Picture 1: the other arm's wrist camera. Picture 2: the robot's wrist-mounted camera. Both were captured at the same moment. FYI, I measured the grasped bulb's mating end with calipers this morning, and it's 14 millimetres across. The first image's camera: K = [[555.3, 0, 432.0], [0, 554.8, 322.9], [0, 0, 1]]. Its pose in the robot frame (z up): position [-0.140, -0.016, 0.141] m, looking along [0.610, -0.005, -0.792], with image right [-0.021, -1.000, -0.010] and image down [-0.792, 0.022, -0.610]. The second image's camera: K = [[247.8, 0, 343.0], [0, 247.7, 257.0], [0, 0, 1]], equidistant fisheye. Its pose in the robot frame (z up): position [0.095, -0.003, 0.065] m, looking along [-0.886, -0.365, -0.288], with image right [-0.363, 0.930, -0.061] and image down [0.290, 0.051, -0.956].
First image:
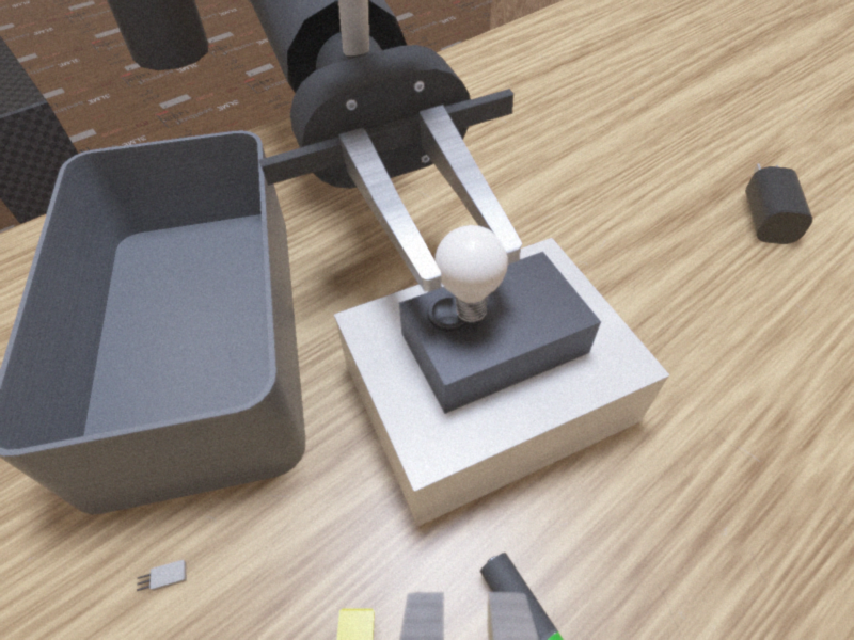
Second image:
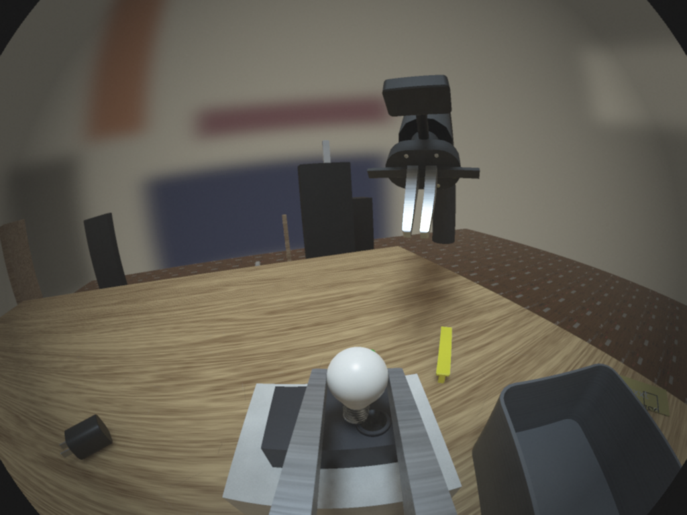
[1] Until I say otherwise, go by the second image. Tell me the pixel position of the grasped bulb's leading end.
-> x=355, y=414

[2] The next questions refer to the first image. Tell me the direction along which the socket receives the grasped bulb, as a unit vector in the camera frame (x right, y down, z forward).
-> [0.01, 0.61, 0.79]

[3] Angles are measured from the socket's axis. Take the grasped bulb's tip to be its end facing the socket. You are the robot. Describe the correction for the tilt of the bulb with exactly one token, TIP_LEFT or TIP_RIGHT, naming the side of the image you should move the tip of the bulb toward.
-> TIP_LEFT

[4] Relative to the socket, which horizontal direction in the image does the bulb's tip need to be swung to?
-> Left

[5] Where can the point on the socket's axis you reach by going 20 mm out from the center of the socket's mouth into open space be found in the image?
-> x=449, y=280

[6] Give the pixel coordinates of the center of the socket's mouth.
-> x=449, y=310

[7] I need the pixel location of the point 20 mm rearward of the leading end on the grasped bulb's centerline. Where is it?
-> x=471, y=280

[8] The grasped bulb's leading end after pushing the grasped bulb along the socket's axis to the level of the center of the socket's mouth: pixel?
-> x=471, y=311

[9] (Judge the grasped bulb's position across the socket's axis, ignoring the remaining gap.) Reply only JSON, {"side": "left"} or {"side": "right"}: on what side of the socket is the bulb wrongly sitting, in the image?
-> {"side": "right"}

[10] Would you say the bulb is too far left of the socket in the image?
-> No

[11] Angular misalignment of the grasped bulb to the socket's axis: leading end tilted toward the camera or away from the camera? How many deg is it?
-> Away, 1.0°

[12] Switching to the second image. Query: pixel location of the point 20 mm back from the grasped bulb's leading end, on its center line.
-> x=356, y=392

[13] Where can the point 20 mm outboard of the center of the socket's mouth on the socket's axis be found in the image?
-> x=373, y=397

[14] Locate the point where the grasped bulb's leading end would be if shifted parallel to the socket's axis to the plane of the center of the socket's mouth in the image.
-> x=355, y=415

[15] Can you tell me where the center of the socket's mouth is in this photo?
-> x=373, y=420

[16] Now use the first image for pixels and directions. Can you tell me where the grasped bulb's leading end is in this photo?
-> x=471, y=310
